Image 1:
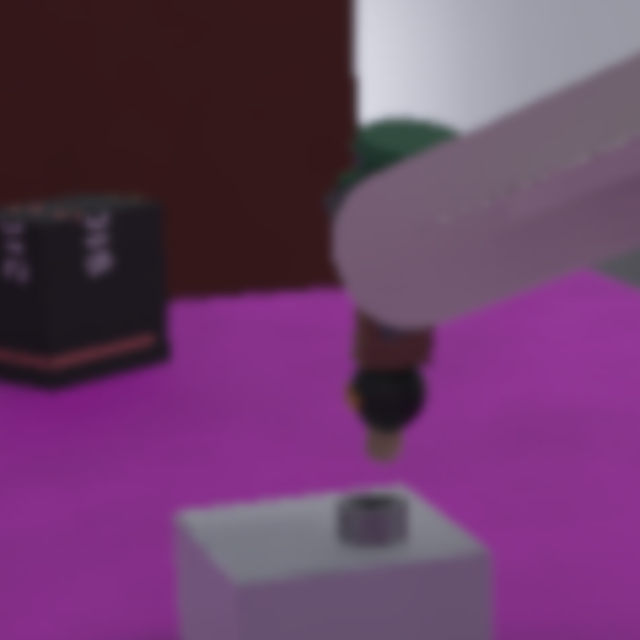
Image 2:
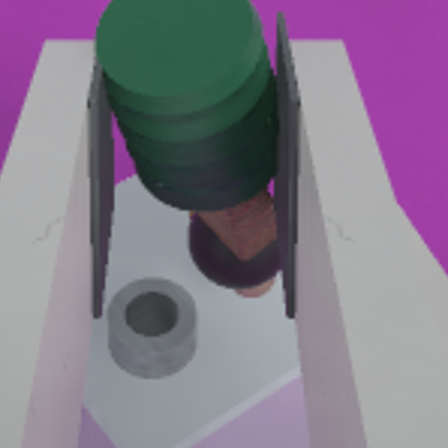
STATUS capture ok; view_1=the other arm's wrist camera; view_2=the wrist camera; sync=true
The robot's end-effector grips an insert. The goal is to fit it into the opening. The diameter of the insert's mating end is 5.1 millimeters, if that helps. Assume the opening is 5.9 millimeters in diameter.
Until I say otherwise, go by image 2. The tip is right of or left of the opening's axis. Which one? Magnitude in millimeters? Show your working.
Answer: Tip at (253, 280), opening at (151, 314)
Gap along the axis ≈ 3.4 mm
Pushed straight in, it lands at (252, 300)
Its miss has a component of 100.8 px right
Scale that way ≈ 9.25 px/mm
Offset = 100.8 / 9.25 = 10.9 mm
Answer: right, 10.9 mm
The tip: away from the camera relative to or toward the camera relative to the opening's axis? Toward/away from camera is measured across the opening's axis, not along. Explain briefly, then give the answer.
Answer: Image 2: tip at (253, 280), opening at (151, 314)
Image 1: tip at (382, 455), opening at (372, 502)
Let g be the gap along the axis, d the offset away from image 2's camera, and s the offset to the right in image 2
s ≈ 10.9 mm
In image 2 it looks 3.1 mm out along the axis: 0.6 g + 0.8 d - 0.04 s = 3.1
In image 1 it looks 6.3 mm out along the axis: 0.96 g + 0.09 d + 0.26 s = 6.3
Solving: g = 3.4 mm, d = 1.8 mm
Answer: away
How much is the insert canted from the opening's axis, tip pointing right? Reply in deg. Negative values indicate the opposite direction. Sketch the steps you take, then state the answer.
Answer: Tip at (253, 280)
30 mm back along its center line: (204, 126)
If it were straight, that would be at (261, 80)
The difference has a component of 57.8 px left
At about 10.75 px/mm, that's 57.8 / 10.75 = 5.4 mm
Its top leans asin(5.4 / 30) = 10° that way, so its tip points right
Answer: 10
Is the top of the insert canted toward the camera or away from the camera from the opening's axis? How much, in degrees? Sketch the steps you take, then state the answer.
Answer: Tip at (253, 280)
30 mm back along its center line: (204, 126)
If it were straight, that would be at (261, 80)
The difference has a component of 39.6 px toward the camera
At about 7.7 px/mm, that's 39.6 / 7.7 = 5.1 mm
Its top leans asin(5.1 / 30) = 10° that way, so its tip points away from the camera
Answer: toward, 10°
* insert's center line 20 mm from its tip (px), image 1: (395, 319)
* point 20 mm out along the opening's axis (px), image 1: (367, 351)
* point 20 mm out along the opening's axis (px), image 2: (148, 190)
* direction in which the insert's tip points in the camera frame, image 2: [0.18, 0.64, 0.75]
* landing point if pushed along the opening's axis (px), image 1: (382, 479)
